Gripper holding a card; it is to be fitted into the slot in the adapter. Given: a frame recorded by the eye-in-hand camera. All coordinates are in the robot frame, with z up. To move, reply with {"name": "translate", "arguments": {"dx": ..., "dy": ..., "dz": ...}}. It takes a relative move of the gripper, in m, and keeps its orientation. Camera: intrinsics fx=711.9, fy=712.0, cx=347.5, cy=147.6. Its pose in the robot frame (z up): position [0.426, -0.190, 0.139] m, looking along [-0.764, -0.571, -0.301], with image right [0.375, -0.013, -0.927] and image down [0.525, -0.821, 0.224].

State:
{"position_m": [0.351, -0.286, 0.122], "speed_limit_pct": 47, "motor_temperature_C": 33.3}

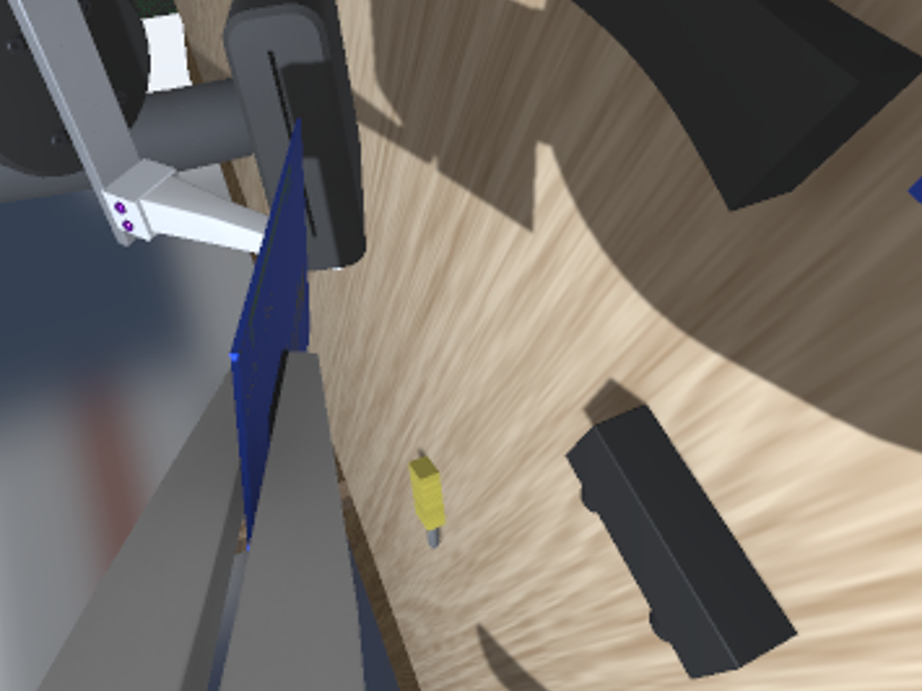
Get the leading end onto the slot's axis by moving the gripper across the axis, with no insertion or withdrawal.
{"name": "translate", "arguments": {"dx": -0.001, "dy": 0.014, "dz": 0.002}}
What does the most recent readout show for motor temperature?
33.3 C
